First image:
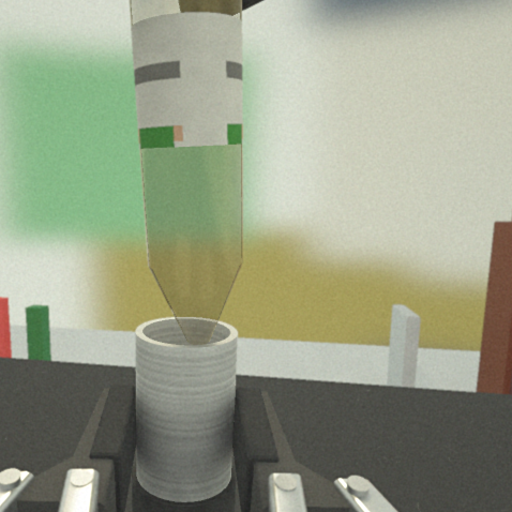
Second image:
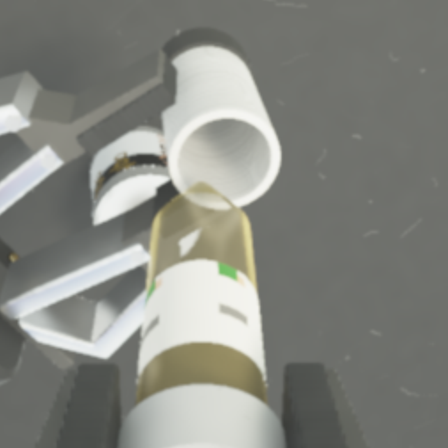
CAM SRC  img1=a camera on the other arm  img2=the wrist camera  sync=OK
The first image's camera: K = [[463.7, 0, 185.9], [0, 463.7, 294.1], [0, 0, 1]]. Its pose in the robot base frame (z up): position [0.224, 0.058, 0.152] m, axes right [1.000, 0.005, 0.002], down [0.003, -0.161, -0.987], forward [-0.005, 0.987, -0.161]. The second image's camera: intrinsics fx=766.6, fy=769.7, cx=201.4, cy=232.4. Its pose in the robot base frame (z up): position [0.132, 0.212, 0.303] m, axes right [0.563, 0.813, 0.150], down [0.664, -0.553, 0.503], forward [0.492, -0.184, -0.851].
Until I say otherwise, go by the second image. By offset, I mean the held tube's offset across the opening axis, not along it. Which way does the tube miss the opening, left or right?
left

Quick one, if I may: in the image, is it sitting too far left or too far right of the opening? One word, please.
left

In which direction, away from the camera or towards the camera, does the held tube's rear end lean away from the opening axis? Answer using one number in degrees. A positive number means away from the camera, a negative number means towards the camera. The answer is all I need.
-1

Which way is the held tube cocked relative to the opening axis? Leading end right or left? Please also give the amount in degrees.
Right, 6°

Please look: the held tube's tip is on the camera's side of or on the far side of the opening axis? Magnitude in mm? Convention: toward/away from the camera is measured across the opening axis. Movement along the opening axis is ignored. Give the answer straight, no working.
Far side, 6.8 mm
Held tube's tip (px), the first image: (198, 340)
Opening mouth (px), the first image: (186, 330)
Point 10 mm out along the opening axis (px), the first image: (187, 297)
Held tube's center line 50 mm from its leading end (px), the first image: (191, 145)
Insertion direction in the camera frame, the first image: [-0.02, 0.97, 0.22]
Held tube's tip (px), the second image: (201, 190)
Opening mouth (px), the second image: (224, 161)
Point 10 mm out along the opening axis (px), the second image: (230, 179)
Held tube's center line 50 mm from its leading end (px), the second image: (201, 307)
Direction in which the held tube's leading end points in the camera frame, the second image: [0.00, -0.55, 0.84]
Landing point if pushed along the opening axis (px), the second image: (200, 189)
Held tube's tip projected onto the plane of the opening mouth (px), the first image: (198, 342)

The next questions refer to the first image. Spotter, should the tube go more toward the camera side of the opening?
No

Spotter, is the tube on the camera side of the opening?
Yes
